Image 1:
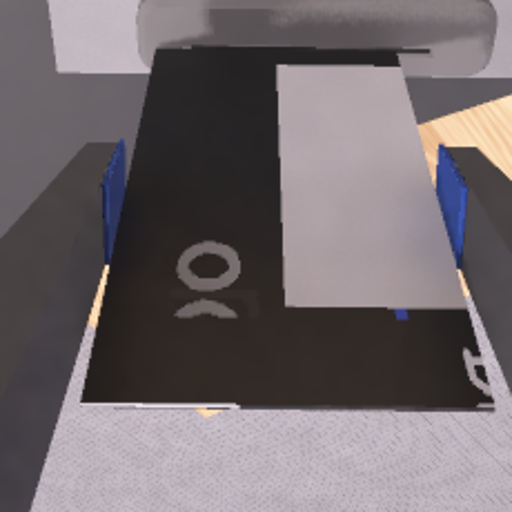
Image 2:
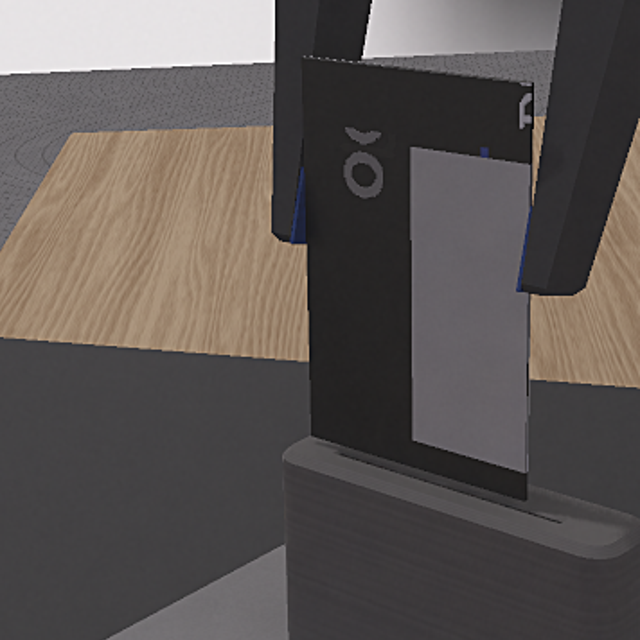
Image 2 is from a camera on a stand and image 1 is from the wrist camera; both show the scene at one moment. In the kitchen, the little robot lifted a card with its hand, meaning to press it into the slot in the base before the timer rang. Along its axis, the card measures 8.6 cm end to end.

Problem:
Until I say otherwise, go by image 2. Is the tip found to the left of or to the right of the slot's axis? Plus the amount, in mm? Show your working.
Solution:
Tip at [413, 467], slot at [443, 484]
Gap along the axis ≈ 1.4 mm
Pushed straight in, it lands at [413, 473]
Its miss has a component of 30.0 px to the left
Scale that way ≈ 4.93 px/mm
Offset = 30.0 / 4.93 = 6.1 mm
=> left, 6.1 mm

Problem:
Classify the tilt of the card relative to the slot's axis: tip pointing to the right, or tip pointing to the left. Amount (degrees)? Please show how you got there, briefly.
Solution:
Tip at [413, 467]
50 mm back along its center line: [412, 242]
If it were straight, that would be at [412, 242]
The difference has a component of 0.0 px to the right
At about 5.1 px/mm, that's 0.0 / 5.1 = 0.0 mm
Its back end leans asin(0.0 / 50) = 0° that way
=> 0°

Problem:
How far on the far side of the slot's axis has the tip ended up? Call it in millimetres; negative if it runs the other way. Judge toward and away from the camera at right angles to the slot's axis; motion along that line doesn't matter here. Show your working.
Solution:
Image 2: tip at [413, 467], slot at [443, 484]
Image 1: tip at [276, 50], slot at [311, 51]
Let g be the gap along the axis, d the offset away from image 2's camera, and s the offset to the right in image 2
s ≈ -6.1 mm
In image 2 it looks 3.6 mm out along the axis: 0.91 g + 0.42 d = 3.6
In image 1 it looks -0.9 mm out along the axis: 0.54 g - 0.74 d - 0.39 s = -0.9
Solving: g = 1.4 mm, d = 5.5 mm
=> 5.5

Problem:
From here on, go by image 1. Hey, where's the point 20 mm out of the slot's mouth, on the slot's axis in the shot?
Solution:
[317, 104]

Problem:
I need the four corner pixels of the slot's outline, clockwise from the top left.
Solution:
[195, 47], [427, 50], [427, 55], [195, 52]

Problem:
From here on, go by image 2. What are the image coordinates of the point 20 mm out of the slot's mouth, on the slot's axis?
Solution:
[443, 396]

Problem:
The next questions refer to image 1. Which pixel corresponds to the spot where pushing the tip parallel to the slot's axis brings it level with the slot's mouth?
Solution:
[275, 47]
